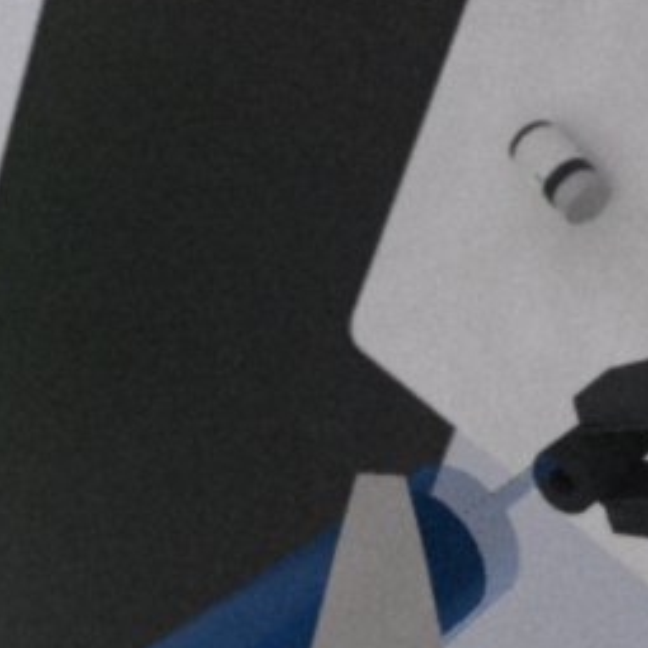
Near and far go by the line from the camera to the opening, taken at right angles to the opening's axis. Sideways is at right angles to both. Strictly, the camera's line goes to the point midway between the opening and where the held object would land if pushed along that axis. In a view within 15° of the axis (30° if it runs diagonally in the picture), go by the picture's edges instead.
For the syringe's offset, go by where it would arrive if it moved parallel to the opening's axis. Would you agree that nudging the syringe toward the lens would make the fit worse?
Yes

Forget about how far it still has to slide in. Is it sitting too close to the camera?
Yes

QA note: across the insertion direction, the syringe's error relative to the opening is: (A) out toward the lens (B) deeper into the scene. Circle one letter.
A

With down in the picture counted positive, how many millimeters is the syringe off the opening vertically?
-4 mm

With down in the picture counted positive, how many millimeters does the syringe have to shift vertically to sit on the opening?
4 mm
